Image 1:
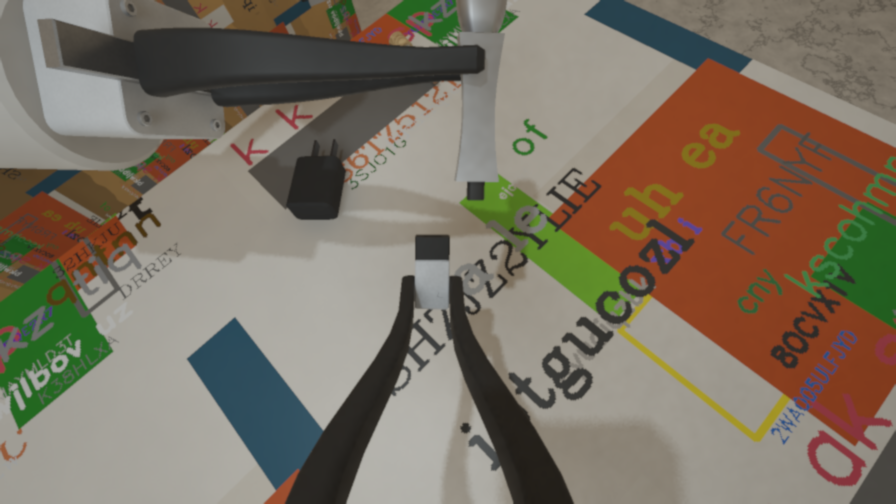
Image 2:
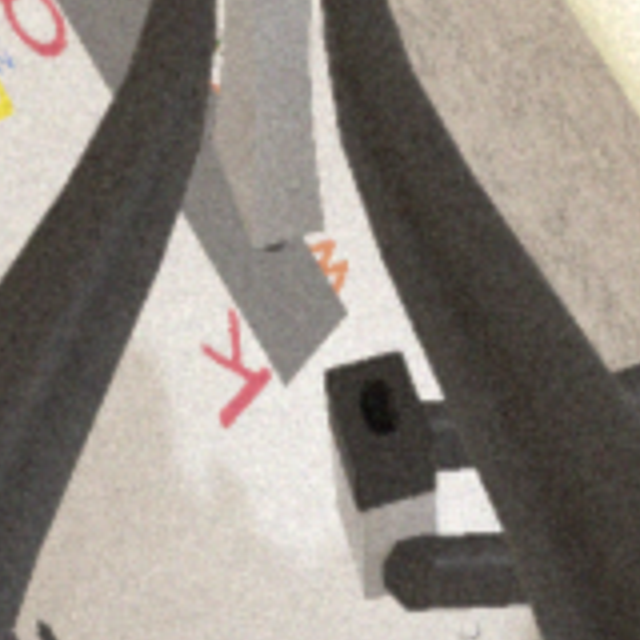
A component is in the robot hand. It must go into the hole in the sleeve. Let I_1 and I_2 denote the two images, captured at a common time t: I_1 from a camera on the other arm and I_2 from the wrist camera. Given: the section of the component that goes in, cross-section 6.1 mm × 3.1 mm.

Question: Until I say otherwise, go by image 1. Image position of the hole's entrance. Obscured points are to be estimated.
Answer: (432, 235)

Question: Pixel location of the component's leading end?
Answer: (475, 200)

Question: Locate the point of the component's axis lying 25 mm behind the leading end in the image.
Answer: (477, 123)

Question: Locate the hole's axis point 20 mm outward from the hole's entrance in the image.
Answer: (433, 174)

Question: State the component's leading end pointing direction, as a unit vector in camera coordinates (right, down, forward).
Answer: [-0.01, 0.97, 0.24]

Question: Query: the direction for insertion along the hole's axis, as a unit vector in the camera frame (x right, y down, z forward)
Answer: [-0.01, 0.99, 0.16]

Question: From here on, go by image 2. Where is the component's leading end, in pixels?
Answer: (268, 229)

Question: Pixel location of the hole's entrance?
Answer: (378, 406)

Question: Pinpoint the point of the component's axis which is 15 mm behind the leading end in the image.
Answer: (267, 121)

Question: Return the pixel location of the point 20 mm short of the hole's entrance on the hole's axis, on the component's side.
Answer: (368, 273)

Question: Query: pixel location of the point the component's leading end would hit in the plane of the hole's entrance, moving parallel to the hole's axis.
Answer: (277, 304)

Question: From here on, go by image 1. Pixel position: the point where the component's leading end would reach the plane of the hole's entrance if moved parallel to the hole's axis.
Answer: (474, 234)

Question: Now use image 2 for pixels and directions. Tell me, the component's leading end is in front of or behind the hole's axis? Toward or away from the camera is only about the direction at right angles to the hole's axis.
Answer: Behind

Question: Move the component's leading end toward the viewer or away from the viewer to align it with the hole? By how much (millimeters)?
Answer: 13.1 mm toward

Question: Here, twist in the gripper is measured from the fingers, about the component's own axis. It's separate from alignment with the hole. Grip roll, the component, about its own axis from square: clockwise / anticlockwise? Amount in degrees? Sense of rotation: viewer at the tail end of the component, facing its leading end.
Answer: 17 deg anticlockwise

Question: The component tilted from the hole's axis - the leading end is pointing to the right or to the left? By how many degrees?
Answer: 4 deg left

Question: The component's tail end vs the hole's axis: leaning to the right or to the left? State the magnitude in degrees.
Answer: 4 deg right

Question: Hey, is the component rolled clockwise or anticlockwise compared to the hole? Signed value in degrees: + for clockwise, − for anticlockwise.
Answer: -3

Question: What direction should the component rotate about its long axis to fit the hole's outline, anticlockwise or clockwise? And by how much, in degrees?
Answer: 3 deg clockwise
